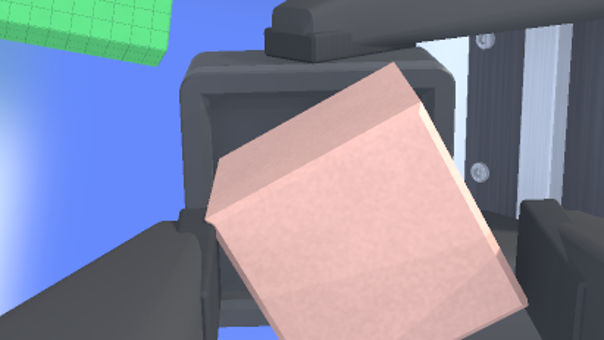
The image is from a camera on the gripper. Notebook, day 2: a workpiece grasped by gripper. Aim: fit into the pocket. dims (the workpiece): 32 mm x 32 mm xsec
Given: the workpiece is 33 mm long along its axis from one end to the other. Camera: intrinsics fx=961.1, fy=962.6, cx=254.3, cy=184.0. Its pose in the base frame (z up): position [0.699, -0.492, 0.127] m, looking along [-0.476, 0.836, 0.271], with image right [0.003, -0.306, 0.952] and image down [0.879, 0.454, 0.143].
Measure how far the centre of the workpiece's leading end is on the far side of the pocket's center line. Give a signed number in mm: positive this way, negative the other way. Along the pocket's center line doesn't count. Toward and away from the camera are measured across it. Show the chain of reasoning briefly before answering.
Leading end at x=352, y=192, pocket at x=318, y=202
Gap along the axis ≈ 8.6 mm
Pushed straight in, it lands at x=347, y=177
Its miss has a component of 17.1 px to the near side
Scale that way ≈ 5.47 px/mm
Offset = 17.1 / 5.47 = 3.1 mm
=> -3.1
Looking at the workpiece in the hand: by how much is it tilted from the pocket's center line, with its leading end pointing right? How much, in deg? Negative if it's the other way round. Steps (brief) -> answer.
Leading end at x=352, y=192
30 mm back along its center line: x=367, y=256
If it were straight, that would be at x=372, y=256
The difference has a component of 4.6 px left
At about 7.41 px/mm, that's 4.6 / 7.41 = 0.6 mm
Its tail end leans asin(0.6 / 30) = 1° that way, so its leading end points right
=> 1
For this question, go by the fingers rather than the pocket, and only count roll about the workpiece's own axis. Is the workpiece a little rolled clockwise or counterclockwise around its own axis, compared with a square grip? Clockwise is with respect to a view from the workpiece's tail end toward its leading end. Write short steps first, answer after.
Across its leading end, its midline runs from x=273, y=234 to x=433, y=148
Square in the fingers, that would run from x=261, y=194 to x=443, y=190
So it's rolled about 28° counterclockwise
=> counterclockwise
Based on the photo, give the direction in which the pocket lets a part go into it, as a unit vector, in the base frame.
[-0.71, 0.67, 0.22]
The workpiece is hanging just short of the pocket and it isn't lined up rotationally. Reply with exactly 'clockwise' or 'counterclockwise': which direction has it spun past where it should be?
counterclockwise
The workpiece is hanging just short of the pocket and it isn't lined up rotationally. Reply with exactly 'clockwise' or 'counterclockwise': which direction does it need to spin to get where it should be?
clockwise
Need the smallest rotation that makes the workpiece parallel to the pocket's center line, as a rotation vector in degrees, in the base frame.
[-1, -1, 0]
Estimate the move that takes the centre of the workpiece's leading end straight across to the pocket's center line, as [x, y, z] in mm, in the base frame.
[3.2, 4.6, -3.8]
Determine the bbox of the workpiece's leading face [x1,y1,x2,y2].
[228, 69, 474, 306]
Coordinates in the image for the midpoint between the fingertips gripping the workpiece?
x=367, y=249
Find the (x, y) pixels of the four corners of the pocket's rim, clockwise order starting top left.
x=208, y=101, x=426, y=95, x=422, y=298, x=217, y=303
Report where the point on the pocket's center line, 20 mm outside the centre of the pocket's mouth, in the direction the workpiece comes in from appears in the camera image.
x=325, y=241
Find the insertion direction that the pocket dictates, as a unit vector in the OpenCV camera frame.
[0.01, -0.28, 0.96]
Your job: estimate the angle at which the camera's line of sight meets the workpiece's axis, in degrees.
17 degrees
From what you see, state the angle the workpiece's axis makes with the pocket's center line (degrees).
1 degree
